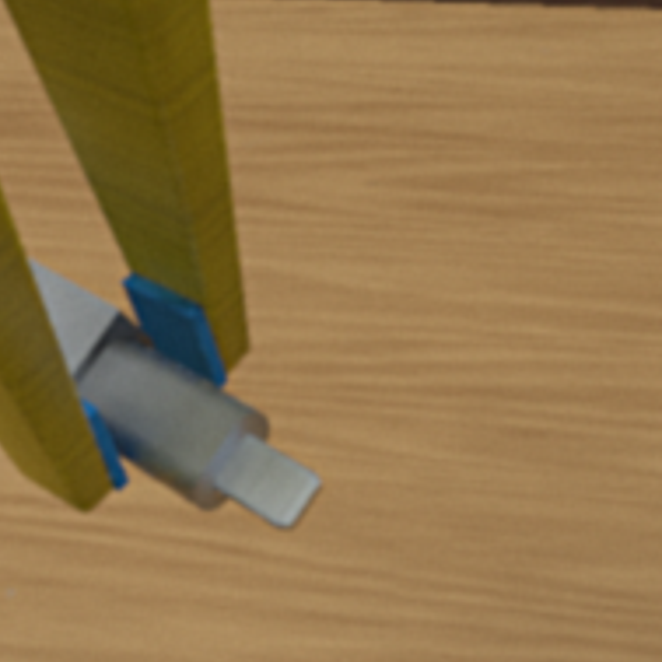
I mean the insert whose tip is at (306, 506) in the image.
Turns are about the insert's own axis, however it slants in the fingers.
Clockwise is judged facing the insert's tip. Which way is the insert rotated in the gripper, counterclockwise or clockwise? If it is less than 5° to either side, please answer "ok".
Counterclockwise
